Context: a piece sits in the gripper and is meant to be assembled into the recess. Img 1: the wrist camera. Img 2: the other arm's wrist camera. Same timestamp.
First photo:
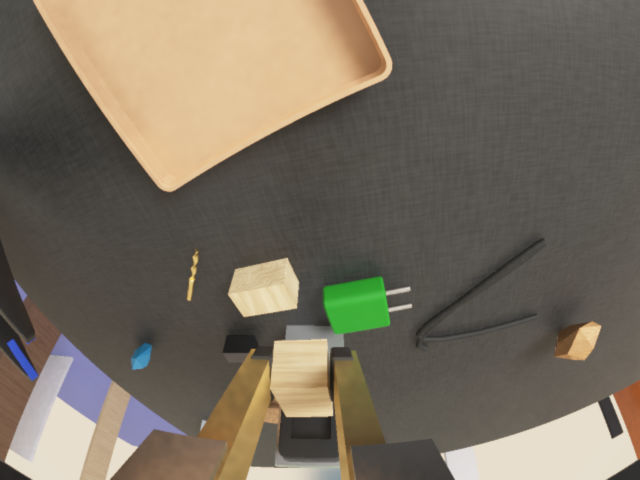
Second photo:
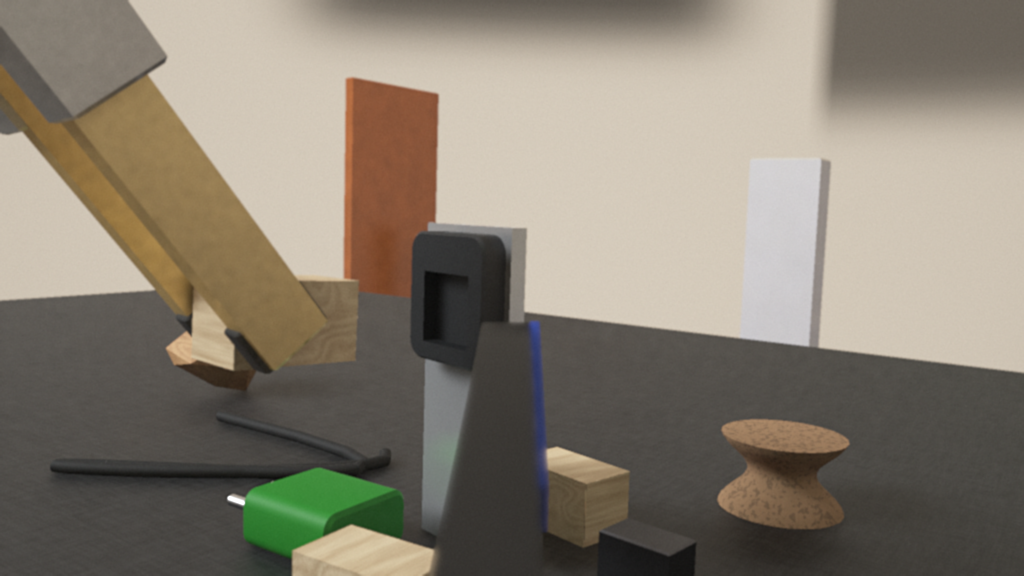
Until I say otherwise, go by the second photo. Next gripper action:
Tilt the piece's tail end 6 deg farther from the camera, pivoting on its leading end. Then slide it straight in.
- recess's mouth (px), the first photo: (311,421)
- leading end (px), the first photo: (309,396)
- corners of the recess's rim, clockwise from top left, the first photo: (293,403), (330,404), (331,439), (291,438)
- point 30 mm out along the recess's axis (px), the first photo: (310,404)
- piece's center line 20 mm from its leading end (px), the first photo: (305,381)
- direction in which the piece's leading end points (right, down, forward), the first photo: [0.09, 0.76, 0.64]
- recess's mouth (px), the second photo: (444,309)
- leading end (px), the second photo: (334,316)
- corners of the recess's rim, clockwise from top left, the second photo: (424,270), (468,276), (466,351), (422,340)
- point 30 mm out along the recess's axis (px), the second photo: (369,315)
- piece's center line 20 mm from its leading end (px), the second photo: (276,318)
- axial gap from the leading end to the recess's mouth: 43 mm
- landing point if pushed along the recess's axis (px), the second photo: (444,308)
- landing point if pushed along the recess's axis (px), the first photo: (311,421)
